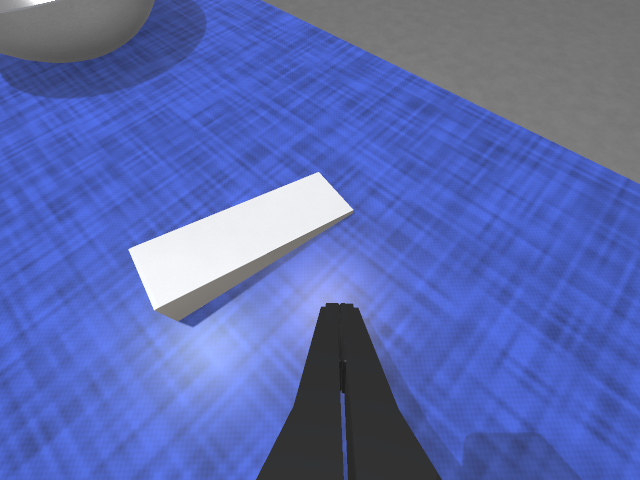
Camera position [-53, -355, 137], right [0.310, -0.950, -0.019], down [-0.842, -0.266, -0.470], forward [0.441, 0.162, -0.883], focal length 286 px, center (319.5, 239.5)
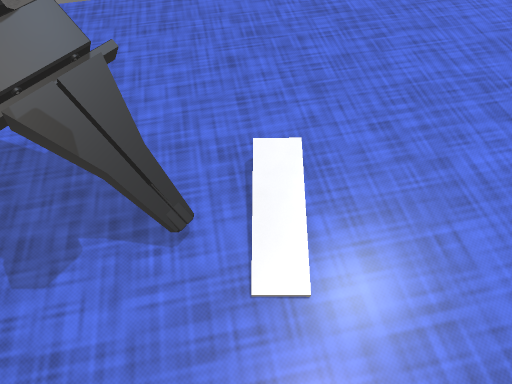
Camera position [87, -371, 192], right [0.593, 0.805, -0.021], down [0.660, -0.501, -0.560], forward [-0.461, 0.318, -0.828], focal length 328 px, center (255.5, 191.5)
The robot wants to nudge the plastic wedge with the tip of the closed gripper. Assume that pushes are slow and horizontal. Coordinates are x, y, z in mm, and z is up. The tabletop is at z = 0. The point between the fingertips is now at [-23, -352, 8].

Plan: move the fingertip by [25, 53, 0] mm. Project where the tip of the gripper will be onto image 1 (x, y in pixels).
[253, 237]

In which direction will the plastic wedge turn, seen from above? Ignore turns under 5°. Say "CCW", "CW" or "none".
CCW

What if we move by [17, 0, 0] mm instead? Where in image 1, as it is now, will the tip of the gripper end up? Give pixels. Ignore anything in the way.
[348, 283]

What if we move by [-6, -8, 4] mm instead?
[353, 334]
